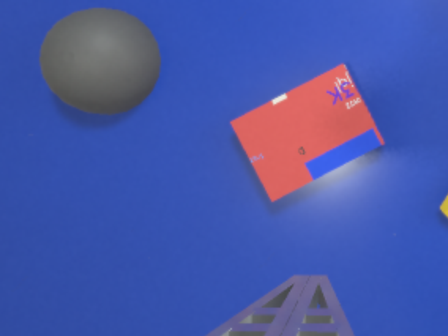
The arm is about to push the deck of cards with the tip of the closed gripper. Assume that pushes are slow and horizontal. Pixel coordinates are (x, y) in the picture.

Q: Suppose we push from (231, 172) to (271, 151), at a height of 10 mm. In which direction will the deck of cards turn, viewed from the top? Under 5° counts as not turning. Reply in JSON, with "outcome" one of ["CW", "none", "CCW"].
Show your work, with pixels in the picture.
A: In the picture, it goes mostly right.
The center of mass is at (309, 131).
The push's line passes through the center of mass.
Pushing right, through the center of mass, slides it with almost no turn.
Answer: {"outcome": "none"}
